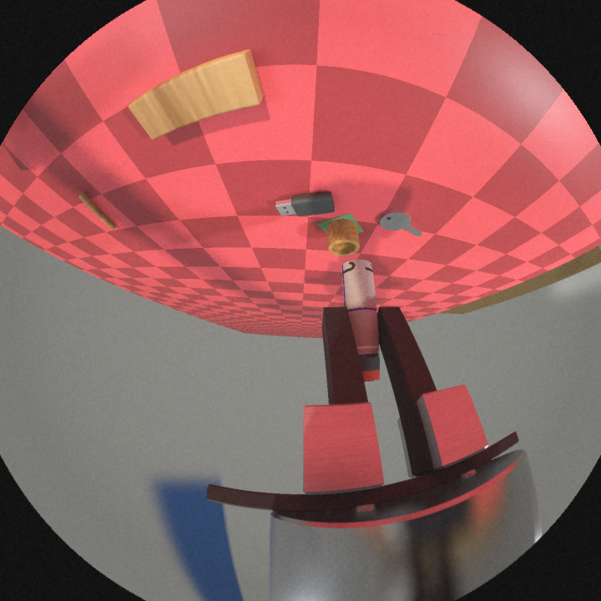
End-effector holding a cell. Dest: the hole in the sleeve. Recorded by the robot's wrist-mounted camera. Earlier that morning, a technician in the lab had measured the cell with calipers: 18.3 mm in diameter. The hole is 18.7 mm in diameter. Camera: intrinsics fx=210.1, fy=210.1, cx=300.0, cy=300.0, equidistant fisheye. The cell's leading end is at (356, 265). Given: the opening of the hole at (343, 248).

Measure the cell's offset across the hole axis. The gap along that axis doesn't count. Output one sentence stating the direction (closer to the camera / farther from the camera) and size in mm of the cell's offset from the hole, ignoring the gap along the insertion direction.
The cell is 29.3 mm closer to the camera.
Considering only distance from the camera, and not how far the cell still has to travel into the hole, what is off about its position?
It is too close to the camera
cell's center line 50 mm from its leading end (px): (362, 352)
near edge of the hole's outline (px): (342, 242)
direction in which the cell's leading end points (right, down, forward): [0.00, -0.96, 0.26]
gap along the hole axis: 28.9 mm
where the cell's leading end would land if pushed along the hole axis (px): (351, 226)
